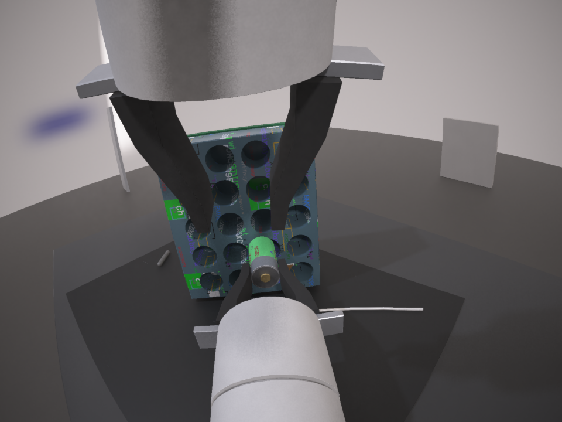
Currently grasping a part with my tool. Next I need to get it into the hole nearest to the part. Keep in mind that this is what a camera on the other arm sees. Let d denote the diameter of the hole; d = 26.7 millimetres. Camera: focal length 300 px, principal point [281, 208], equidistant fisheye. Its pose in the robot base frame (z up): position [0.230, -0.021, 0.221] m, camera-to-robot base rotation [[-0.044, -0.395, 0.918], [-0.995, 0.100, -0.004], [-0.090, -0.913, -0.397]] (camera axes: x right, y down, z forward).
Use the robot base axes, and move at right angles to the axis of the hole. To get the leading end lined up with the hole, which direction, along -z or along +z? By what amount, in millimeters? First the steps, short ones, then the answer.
Move right ≈ 6.2 mm, along [0.04, -1.00, -0.06]
Move farther from the camera ≈ 4.8 mm, along [0.00, 0.06, -1.00]
z: 6.2 × -0.06 + 4.8 × -1.0 = -5.2 mm
Answer: -z, 5.2 mm
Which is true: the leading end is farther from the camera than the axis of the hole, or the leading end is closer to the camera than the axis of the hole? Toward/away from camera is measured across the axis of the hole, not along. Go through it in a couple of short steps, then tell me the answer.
Leading end at [261, 247], hole at [267, 250]
Gap along the axis ≈ 1.8 mm
Pushed straight in, it lands at [261, 246]
Its miss has a component of 4.0 px closer to the camera
Scale that way ≈ 0.84 px/mm
Offset = 4.0 / 0.84 = 4.8 mm
Answer: Closer
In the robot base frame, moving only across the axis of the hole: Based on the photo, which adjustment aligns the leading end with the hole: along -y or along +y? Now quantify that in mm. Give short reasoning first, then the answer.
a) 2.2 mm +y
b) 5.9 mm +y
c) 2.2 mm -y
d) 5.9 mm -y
Move right ≈ 6.2 mm, along [0.04, -1.00, -0.06]
Move farther from the camera ≈ 4.8 mm, along [0.00, 0.06, -1.00]
y: 6.2 × -1.0 + 4.8 × 0.06 = -5.9 mm
Answer: d
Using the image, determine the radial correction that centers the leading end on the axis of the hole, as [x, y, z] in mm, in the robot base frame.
[0.3, -5.9, -5.1]
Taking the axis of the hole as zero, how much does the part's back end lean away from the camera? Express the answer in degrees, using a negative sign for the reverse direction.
2
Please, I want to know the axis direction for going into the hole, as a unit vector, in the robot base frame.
[1.00, 0.04, 0.00]
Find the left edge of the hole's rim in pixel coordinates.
[254, 250]
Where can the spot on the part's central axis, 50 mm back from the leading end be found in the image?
[265, 277]
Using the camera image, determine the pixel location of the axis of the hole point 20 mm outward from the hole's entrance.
[268, 260]
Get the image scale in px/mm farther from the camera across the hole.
0.8
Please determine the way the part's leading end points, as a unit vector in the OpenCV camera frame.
[-0.13, -0.42, 0.90]
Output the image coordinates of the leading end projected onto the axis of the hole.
[267, 250]
